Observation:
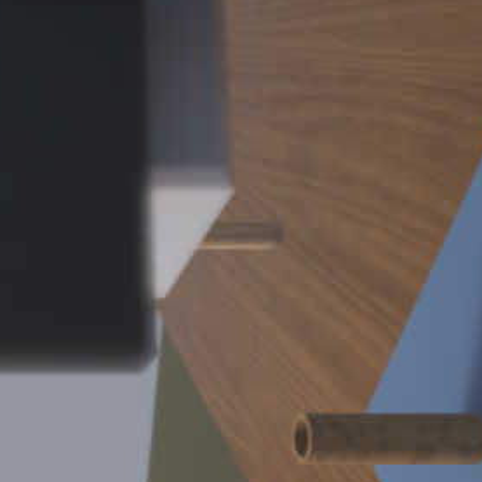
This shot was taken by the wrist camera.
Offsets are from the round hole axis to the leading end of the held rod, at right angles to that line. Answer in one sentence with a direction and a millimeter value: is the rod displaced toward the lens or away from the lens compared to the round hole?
It is displaced 8.9 mm away from the lens.
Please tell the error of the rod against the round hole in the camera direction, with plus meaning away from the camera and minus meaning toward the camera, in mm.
+8.9 mm
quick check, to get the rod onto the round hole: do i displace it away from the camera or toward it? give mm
toward the camera, 8.9 mm
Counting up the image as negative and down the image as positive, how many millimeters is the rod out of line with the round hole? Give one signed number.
-39.7 mm
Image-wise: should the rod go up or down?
Down
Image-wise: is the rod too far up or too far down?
Too far up
